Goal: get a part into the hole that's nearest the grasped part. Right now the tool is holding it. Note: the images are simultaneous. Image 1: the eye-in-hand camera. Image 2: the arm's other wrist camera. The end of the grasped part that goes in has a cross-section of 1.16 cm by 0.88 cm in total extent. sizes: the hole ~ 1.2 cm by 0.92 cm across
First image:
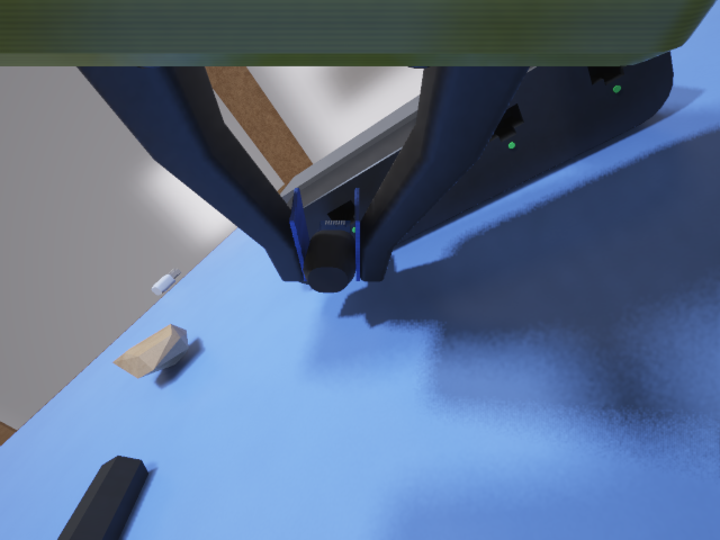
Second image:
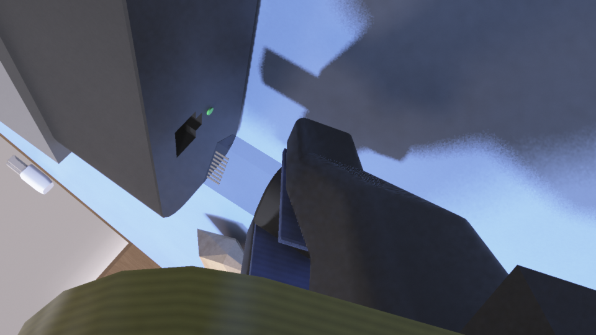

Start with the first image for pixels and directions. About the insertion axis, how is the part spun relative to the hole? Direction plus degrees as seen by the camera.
CW 32°

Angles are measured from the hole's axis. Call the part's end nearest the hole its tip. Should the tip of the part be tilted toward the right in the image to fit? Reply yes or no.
yes

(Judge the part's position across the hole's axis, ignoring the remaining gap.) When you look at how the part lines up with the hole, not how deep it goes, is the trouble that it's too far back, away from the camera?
Yes

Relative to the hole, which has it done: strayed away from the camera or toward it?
away

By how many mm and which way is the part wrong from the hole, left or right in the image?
1.1 mm left

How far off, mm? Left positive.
1.1 mm

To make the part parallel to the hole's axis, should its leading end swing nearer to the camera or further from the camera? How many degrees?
nearer, 4 deg

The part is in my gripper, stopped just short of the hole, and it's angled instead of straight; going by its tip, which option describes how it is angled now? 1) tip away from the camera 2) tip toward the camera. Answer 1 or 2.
1

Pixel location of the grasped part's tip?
(335, 228)

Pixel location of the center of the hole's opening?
(343, 213)

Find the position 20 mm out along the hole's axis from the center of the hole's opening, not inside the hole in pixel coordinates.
(336, 236)

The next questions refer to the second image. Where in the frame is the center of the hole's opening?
(185, 135)

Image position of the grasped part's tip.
(217, 158)

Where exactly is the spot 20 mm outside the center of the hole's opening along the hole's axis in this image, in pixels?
(257, 185)

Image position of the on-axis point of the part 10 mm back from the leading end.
(252, 180)

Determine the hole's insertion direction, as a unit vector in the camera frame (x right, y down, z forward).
[-0.82, -0.56, 0.10]

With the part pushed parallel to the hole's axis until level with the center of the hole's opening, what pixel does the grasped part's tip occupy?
(189, 138)

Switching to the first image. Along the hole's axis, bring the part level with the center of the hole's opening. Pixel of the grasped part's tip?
(338, 219)

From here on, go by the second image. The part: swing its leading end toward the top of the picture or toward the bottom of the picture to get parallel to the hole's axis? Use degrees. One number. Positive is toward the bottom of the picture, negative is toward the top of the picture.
-3

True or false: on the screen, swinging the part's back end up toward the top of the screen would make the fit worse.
True
